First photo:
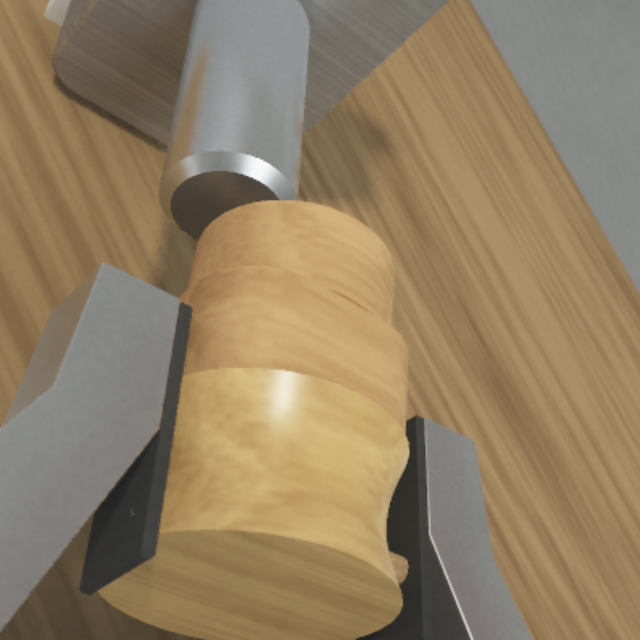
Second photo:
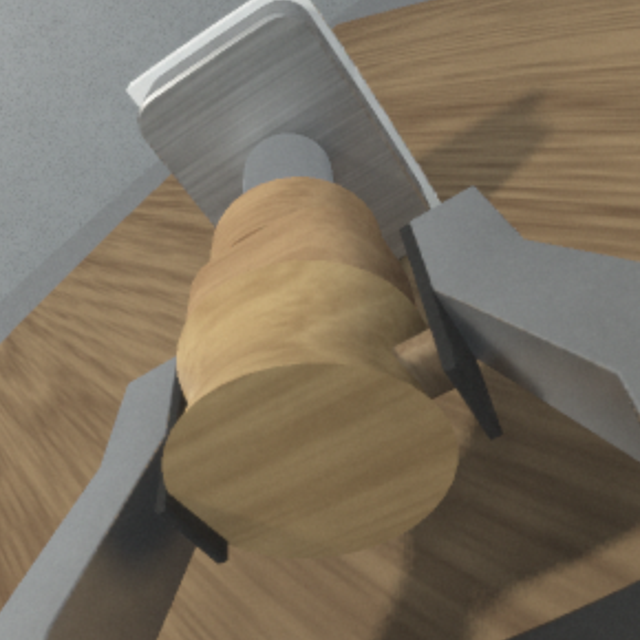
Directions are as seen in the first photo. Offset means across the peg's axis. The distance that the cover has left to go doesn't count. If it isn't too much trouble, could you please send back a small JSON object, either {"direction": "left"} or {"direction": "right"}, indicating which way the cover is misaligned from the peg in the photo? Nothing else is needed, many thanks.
{"direction": "right"}

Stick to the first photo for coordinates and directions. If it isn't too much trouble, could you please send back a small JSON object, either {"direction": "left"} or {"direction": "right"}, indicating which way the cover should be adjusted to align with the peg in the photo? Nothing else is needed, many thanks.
{"direction": "left"}

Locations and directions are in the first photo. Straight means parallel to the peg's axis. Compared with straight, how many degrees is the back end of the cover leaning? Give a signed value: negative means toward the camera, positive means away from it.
+2°

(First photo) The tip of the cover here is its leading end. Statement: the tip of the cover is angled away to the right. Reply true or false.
true

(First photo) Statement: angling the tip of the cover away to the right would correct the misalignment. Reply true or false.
false

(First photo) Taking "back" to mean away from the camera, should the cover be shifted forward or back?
back

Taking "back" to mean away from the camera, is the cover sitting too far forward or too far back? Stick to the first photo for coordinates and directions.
too far forward

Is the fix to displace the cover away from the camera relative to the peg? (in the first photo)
Yes
